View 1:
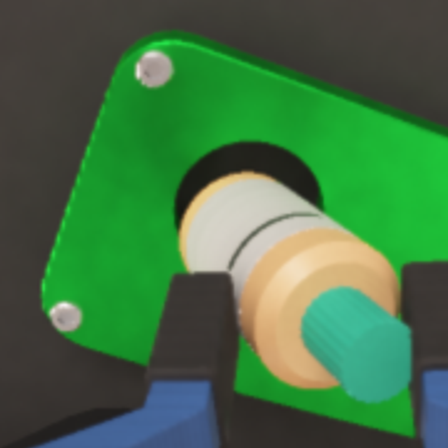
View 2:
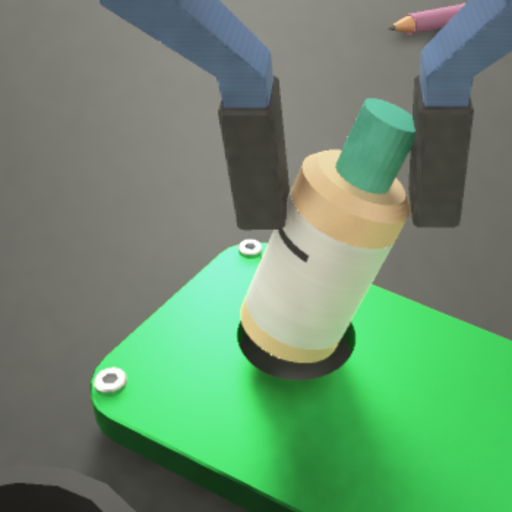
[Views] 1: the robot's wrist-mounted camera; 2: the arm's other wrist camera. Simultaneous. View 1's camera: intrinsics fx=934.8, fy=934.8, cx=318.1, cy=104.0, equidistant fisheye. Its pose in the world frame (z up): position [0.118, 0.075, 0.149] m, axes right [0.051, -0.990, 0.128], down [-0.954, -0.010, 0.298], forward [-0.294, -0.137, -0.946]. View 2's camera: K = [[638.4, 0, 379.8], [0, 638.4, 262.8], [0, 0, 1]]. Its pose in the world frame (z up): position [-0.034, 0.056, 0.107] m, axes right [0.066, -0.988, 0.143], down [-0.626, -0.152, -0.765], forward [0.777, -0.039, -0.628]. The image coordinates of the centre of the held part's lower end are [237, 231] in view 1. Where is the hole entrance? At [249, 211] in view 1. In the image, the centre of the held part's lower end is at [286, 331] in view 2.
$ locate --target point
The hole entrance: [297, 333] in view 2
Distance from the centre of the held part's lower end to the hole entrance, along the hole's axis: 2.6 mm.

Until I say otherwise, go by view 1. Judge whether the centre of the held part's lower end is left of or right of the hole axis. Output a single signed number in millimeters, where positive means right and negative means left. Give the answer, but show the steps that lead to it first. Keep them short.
Leading end at [237, 231], hole at [249, 211]
Gap along the axis ≈ 2.6 mm
Pushed straight in, it lands at [237, 224]
Its miss has a component of 13.7 px left
Scale that way ≈ 6.22 px/mm
Offset = 13.7 / 6.22 = 2.2 mm
=> -2.2

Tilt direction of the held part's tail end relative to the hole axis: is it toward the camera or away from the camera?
toward

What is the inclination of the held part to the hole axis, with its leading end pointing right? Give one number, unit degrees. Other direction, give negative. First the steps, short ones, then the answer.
Leading end at [237, 231]
30 mm back along its center line: [313, 301]
If it were straight, that would be at [249, 329]
The difference has a component of 67.1 px right
At about 7.7 px/mm, that's 67.1 / 7.7 = 8.7 mm
Its tail end leans asin(8.7 / 30) = 17° that way, so its leading end points left
=> -17

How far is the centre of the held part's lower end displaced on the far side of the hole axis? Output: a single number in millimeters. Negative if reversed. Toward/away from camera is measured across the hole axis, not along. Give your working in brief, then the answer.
View 1: leading end at [237, 231], hole at [249, 211]
View 2: leading end at [286, 331], hole at [297, 333]
Let g be the gap along the axis, d the offset away from view 1's camera, and s the offset to the right in view 1
s ≈ -2.2 mm
In view 1 it looks 2.9 mm out along the axis: 0.41 g + 0.91 d + 0.02 s = 2.9
In view 2 it looks 0.3 mm out along the axis: 0.69 g - 0.72 d + 0.03 s = 0.3
Solving: g = 2.7 mm, d = 2.0 mm
=> 2.0
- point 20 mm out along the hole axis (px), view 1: [257, 269]
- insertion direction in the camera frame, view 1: [-0.13, -0.30, 0.95]
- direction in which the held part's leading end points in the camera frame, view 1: [-0.40, -0.18, 0.90]
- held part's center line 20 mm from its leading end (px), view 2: [324, 254]
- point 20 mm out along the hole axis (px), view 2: [303, 258]
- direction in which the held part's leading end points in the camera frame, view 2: [-0.42, 0.76, 0.50]
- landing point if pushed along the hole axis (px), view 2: [286, 340]

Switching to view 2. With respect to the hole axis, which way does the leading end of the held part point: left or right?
left
